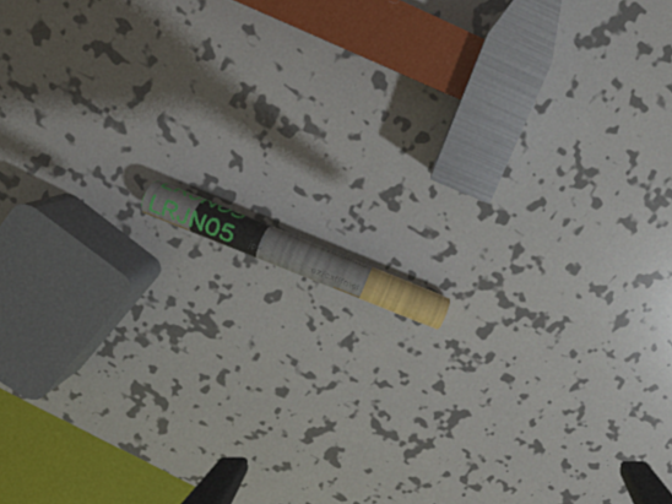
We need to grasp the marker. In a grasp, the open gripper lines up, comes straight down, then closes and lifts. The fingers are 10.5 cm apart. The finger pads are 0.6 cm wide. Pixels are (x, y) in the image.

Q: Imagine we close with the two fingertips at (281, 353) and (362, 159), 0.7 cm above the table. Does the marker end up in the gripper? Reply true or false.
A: true
